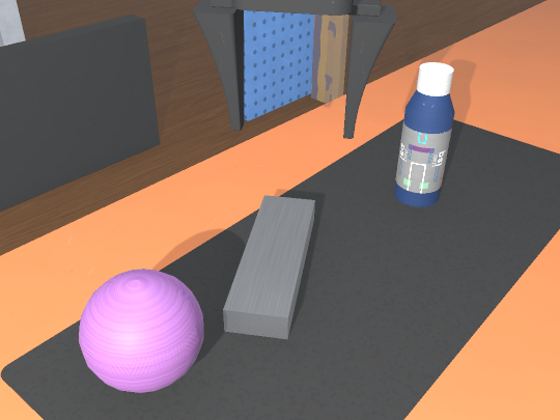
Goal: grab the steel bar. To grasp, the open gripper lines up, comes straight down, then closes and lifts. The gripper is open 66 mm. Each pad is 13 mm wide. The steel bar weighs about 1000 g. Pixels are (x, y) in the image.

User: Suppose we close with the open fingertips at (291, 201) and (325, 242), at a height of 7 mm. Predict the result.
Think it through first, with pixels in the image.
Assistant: Way in: clear.
The fingers overlap it by 13 mm from their tips.
They meet a corner or a slope.
That's too steep for friction to hold.
Answer: It slips out as the fingers close.
